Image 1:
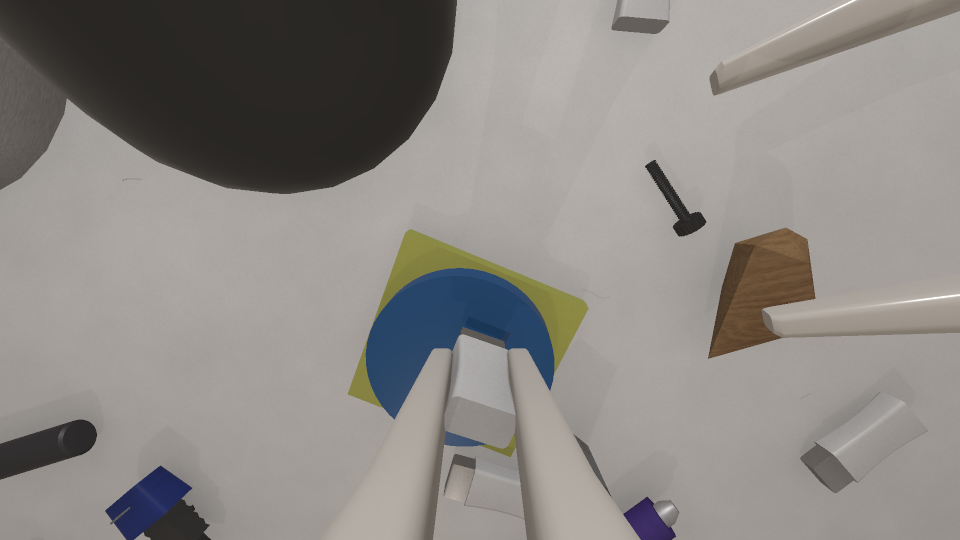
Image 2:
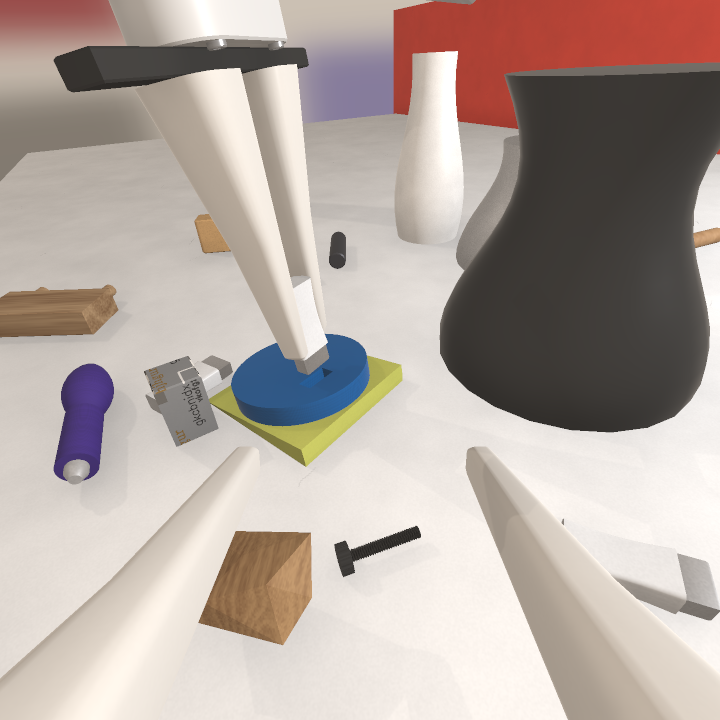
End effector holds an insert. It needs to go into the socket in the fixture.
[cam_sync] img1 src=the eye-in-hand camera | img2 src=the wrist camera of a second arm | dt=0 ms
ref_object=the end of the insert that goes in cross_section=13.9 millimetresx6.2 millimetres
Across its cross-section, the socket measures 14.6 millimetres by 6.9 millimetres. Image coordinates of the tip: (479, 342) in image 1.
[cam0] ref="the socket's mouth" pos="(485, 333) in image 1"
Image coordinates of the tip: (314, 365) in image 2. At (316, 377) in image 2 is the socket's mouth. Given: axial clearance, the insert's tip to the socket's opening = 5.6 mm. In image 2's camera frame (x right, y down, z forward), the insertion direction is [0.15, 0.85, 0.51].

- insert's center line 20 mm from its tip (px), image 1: (479, 377)
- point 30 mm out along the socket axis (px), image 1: (480, 384)
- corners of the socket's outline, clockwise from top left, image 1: (468, 316), (510, 333), (502, 350), (460, 334)
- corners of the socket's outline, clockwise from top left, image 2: (298, 384), (322, 367), (332, 371), (309, 388)
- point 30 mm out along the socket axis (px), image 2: (300, 315)
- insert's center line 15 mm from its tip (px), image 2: (305, 335)
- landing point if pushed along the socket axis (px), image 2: (316, 375)
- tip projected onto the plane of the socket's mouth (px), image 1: (480, 334)
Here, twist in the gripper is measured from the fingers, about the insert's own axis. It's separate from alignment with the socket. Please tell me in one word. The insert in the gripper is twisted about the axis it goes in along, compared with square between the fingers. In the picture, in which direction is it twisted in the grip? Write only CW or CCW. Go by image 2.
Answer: CW
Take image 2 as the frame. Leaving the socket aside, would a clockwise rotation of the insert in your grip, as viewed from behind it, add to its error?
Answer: Yes
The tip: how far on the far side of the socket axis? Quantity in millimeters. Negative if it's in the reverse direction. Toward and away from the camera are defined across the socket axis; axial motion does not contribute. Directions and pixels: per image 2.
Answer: 1.5
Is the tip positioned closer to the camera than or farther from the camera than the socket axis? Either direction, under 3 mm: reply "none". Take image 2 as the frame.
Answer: none
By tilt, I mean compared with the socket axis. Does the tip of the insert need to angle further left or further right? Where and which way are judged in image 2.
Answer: Further left
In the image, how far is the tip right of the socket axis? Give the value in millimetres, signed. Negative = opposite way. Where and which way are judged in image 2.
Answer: 0.4
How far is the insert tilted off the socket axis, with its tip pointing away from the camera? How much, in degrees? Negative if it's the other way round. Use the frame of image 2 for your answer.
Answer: 2.4
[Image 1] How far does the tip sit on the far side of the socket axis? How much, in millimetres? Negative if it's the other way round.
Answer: 0.5
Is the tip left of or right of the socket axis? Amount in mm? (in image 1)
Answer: 1.5 mm left
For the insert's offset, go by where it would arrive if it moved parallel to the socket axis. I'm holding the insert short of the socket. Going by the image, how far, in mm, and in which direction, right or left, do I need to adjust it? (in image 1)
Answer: 1.5 mm, right
